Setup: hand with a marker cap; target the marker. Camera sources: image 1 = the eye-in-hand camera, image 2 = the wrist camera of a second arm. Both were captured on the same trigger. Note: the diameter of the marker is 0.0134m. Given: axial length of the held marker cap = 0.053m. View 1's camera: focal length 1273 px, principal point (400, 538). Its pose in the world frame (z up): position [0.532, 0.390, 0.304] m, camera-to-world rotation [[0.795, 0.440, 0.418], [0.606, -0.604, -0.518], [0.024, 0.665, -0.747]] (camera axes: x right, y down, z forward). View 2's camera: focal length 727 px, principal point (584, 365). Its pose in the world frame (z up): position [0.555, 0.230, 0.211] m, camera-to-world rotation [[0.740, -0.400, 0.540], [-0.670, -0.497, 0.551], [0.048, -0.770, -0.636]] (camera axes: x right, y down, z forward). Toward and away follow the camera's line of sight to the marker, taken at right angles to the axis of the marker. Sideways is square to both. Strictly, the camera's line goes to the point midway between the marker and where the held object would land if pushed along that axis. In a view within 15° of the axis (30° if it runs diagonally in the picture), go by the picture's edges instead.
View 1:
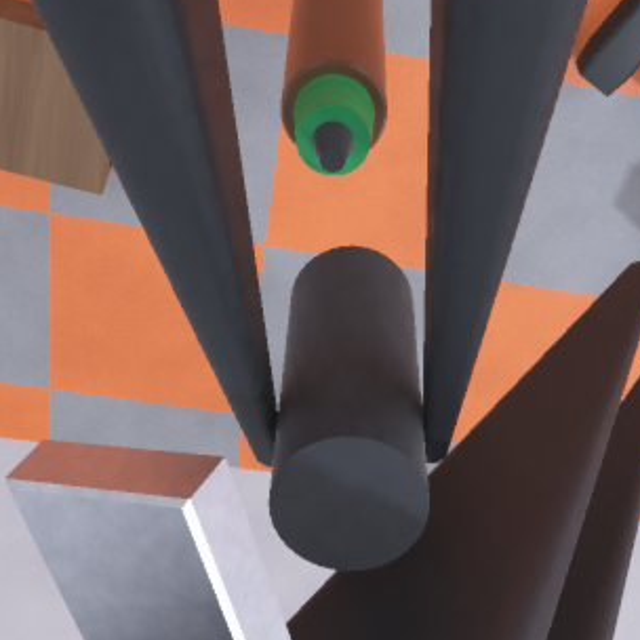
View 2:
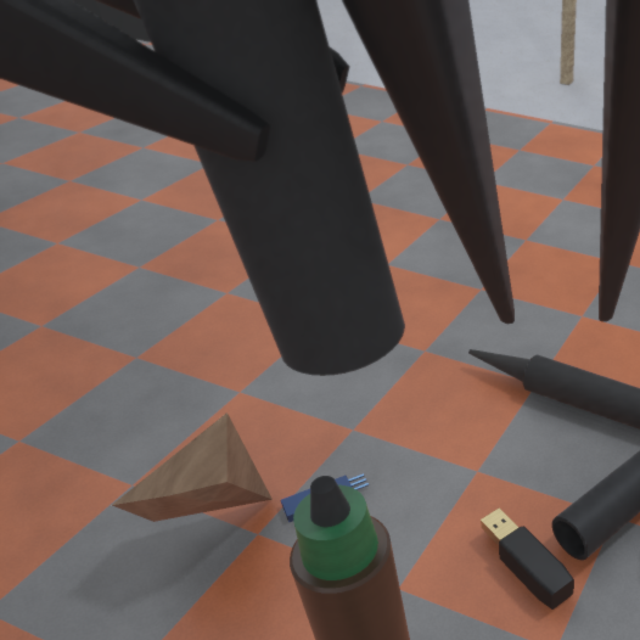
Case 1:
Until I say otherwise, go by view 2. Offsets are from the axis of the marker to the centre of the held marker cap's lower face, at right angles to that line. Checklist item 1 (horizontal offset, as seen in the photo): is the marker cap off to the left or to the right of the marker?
Right

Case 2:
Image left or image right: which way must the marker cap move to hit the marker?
Image left

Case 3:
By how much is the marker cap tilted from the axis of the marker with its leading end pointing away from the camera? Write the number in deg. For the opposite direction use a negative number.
-3.9

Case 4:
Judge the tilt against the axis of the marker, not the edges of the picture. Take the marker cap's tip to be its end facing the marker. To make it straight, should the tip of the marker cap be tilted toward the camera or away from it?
The tip should be tilted 3.9° away from the camera.

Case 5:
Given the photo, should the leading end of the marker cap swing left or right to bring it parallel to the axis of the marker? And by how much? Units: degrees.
left, 5.7°

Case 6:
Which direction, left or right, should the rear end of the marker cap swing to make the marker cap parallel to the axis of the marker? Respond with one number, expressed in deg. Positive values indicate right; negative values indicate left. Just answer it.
5.7
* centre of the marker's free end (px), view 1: (332, 160)
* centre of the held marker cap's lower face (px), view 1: (351, 303)
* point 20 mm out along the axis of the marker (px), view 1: (330, 221)
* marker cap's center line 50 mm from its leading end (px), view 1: (349, 492)
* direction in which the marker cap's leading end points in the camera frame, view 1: [-0.03, -0.57, 0.82]
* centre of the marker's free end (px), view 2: (323, 484)
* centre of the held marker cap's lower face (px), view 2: (344, 338)
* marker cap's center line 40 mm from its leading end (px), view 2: (243, 42)
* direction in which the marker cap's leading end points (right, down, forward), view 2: [0.07, 0.78, 0.62]
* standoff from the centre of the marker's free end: 30 mm
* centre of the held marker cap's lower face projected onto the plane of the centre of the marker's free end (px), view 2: (372, 479)
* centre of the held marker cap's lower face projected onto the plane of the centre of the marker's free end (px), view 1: (352, 204)

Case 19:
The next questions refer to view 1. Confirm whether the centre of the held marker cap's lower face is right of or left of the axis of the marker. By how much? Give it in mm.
right, 3 mm
